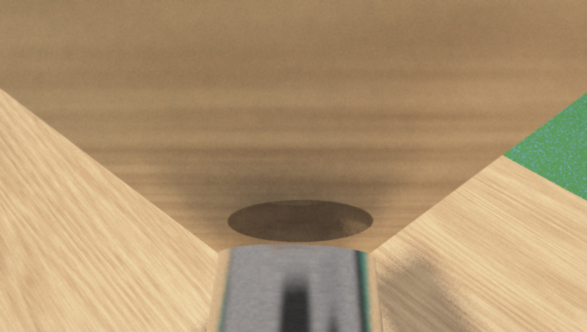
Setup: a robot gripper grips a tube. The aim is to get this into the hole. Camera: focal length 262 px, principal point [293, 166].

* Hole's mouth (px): [300, 226]
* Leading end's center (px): [296, 259]
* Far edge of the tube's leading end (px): [296, 268]
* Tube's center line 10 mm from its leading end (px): [295, 304]
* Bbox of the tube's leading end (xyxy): [218, 244, 374, 268]
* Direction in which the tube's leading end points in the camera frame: [0.03, -0.88, 0.46]
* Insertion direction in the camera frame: [0.00, -0.88, 0.48]
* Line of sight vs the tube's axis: 81.9 degrees
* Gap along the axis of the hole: 8.8 mm
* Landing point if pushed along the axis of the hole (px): [296, 224]

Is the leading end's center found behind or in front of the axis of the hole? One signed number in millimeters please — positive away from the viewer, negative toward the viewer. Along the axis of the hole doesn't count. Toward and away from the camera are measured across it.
-1.2

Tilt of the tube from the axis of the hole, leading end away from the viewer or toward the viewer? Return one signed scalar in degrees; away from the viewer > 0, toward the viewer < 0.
-1.2
